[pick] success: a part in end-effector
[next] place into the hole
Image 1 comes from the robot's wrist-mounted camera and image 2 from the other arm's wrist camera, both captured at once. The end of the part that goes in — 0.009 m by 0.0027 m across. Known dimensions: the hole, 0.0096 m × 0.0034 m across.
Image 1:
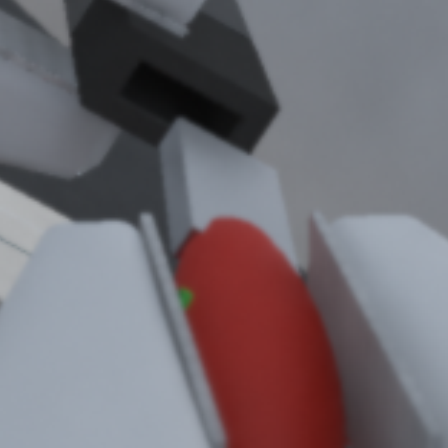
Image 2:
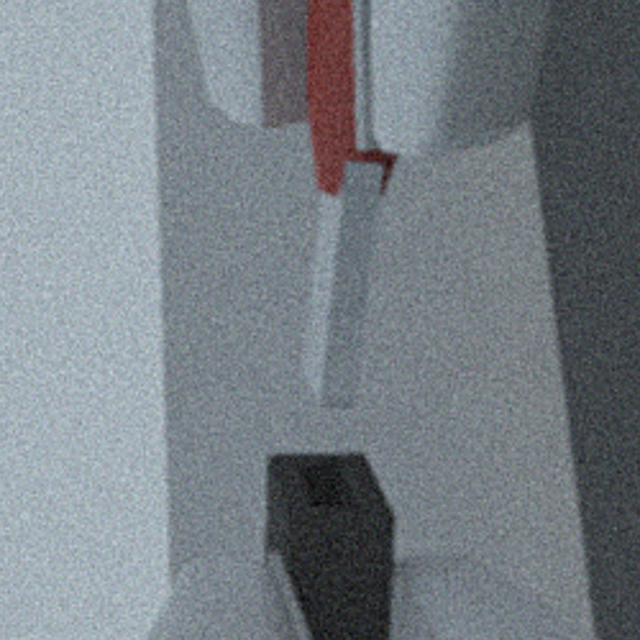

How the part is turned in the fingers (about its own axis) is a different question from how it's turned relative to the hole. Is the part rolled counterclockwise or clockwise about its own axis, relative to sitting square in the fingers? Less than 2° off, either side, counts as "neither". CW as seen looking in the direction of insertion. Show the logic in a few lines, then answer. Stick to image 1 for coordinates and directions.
Across its tip, its midline runs from [170, 130] to [264, 181]
Square in the fingers, that would run from [162, 155] to [272, 156]
So it's rolled about 30° clockwise
Answer: Clockwise
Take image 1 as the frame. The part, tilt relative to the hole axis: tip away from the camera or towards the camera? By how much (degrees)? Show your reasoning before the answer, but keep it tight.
If it were straight, the part would be seen about 22° from end-on
It's seen about 26° from end-on
Its rear end leans 26 - 22 = 4° away from the camera, so its tip points towards the camera
Answer: Towards, 4°
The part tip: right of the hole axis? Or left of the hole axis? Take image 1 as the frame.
Right
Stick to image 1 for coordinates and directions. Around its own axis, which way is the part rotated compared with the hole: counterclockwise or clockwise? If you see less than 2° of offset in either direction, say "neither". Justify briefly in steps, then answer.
Across its tip, its midline runs from [170, 130] to [264, 181]
Matched to the hole, that would run from [171, 130] to [263, 181]
So it's rolled about 0°
Answer: neither
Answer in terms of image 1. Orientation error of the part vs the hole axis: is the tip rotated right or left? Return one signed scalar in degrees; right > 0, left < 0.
3
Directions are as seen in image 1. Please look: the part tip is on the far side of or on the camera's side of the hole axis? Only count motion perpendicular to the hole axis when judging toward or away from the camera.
Far side
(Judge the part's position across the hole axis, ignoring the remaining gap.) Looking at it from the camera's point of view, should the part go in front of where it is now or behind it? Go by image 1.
front
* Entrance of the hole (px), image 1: [180, 107]
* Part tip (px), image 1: [217, 155]
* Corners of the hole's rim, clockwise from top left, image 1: [140, 61], [242, 118], [220, 152], [118, 96]
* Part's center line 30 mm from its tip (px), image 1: [251, 354]
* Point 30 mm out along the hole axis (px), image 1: [224, 261]
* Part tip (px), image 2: [328, 389]
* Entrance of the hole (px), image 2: [328, 483]
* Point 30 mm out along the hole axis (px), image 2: [340, 94]
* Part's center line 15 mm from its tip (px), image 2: [349, 199]
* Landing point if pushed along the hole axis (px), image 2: [325, 471]
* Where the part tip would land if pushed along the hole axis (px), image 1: [208, 125]
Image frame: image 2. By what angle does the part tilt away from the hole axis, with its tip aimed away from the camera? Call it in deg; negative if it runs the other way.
-1
